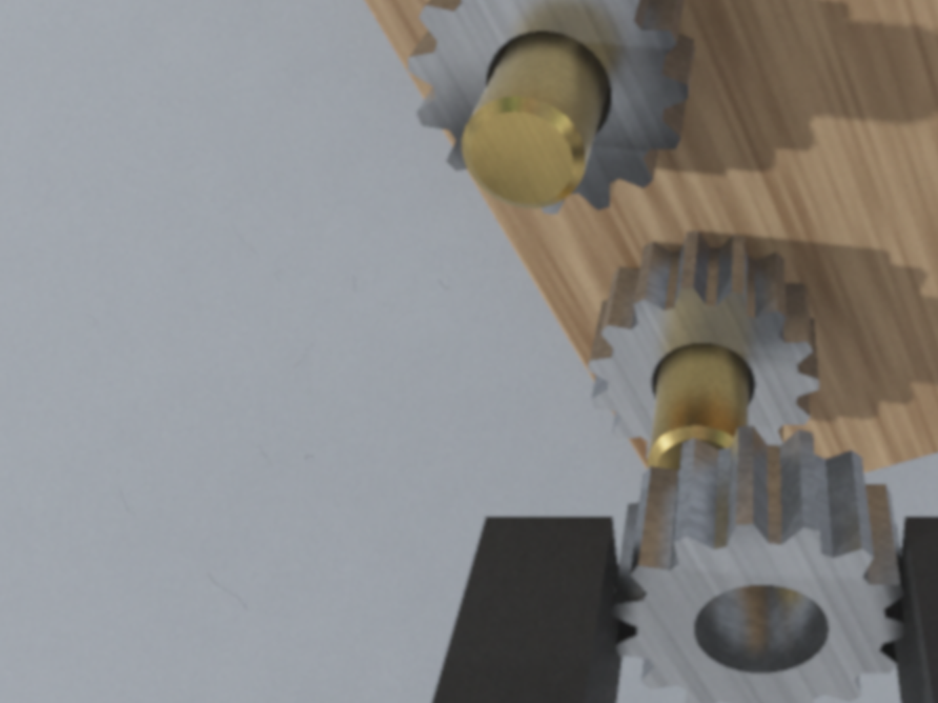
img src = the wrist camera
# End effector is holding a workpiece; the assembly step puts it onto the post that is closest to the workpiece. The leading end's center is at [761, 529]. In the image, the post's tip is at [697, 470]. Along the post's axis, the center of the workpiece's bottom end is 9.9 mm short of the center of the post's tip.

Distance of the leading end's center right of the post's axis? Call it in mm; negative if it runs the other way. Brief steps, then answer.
Leading end at [761, 529], post at [697, 470]
Gap along the axis ≈ 9.9 mm
Pushed straight on, it lands at [760, 473]
Its miss has a component of 63.4 px right
Scale that way ≈ 7.86 px/mm
Offset = 63.4 / 7.86 = 8.1 mm
=> 8.1
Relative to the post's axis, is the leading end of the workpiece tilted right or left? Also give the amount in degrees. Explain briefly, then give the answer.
Leading end at [761, 529]
10 mm back along its center line: [761, 593]
If it were straight, that would be at [761, 593]
The difference has a component of 0.0 px left
At about 8.9 px/mm, that's 0.0 / 8.9 = 0.0 mm
Its tail end leans asin(0.0 / 10) = 0° that way
=> 0°
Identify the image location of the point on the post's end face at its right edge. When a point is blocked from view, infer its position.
[738, 471]
